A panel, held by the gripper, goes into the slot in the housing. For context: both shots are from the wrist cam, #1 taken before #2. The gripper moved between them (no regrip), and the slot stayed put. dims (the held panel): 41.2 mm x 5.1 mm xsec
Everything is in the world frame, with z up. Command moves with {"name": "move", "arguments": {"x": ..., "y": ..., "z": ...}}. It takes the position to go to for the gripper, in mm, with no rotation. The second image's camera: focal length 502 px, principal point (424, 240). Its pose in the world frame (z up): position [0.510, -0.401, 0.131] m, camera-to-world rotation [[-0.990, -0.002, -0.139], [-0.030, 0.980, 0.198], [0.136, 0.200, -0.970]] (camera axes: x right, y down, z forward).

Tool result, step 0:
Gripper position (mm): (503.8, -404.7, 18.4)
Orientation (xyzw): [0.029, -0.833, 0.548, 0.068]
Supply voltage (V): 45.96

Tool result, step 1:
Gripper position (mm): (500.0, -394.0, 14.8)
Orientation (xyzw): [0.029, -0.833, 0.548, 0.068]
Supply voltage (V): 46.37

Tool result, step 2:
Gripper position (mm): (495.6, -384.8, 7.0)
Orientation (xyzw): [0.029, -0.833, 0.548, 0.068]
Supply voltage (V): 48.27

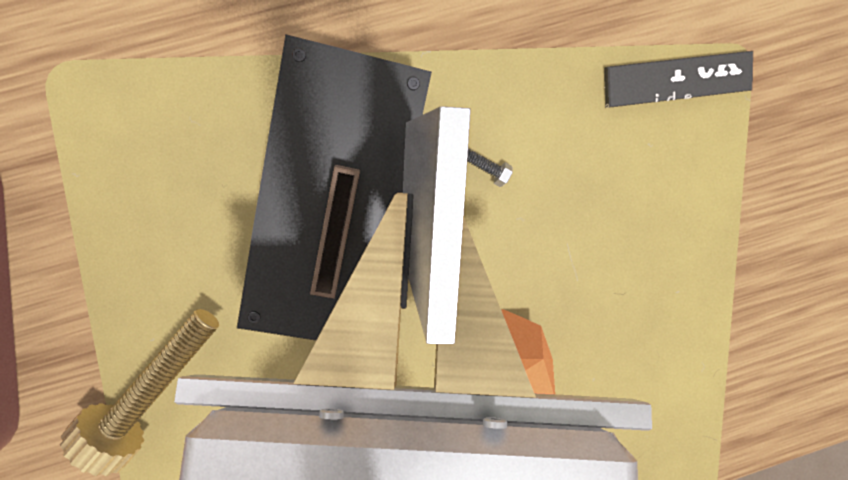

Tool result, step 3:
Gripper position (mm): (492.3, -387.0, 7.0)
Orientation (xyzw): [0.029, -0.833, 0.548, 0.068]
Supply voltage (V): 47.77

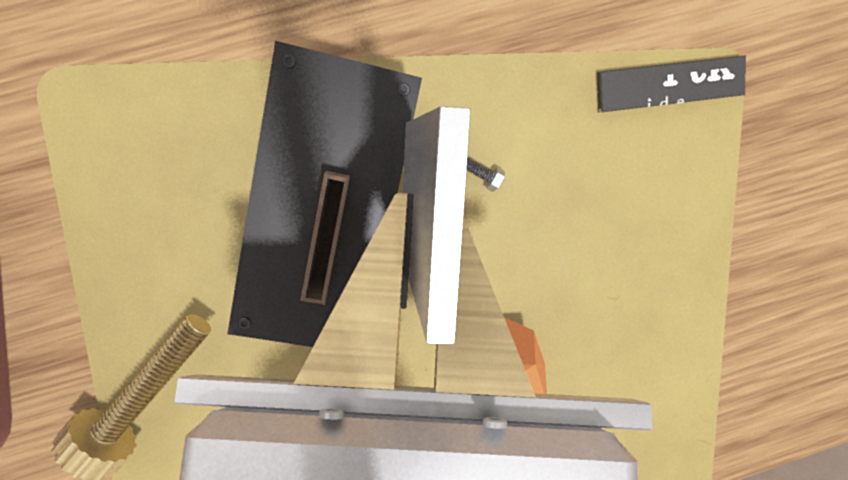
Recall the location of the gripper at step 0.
(503.8, -404.7, 18.4)
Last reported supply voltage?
47.77 V
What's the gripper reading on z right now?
7.0 mm
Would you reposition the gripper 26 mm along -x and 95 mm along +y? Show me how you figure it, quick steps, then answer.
Now at (492.3, -387.0, 7.0)
Move by (-26.0, 95.0, 0.0)
x: 492.3 - 26.0 = 466.3
y: -387.0 + 95.0 = -292.0
z: 7.0 + 0.0 = 7.0
Final answer: {"name": "move", "arguments": {"x": 466.3, "y": -292.0, "z": 7.0}}
